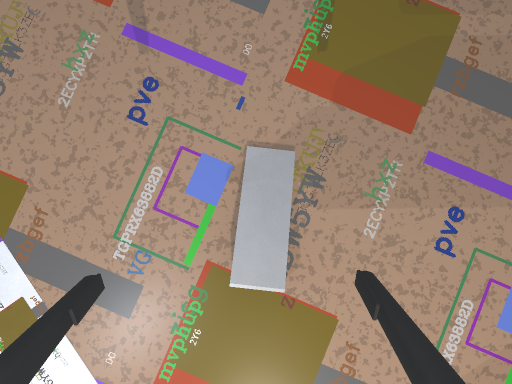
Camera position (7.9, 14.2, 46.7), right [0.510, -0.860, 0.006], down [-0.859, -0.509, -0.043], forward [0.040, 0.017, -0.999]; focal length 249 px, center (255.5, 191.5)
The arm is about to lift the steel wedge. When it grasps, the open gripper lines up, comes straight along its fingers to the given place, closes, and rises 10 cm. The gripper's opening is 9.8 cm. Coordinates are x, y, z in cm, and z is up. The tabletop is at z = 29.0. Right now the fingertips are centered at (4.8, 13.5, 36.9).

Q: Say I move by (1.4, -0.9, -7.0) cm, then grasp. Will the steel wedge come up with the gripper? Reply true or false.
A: true

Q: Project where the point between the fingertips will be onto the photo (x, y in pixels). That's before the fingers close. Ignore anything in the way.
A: (261, 236)

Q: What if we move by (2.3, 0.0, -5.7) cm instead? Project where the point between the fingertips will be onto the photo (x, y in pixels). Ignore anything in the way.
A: (258, 218)

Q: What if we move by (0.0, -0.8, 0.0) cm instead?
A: (247, 289)
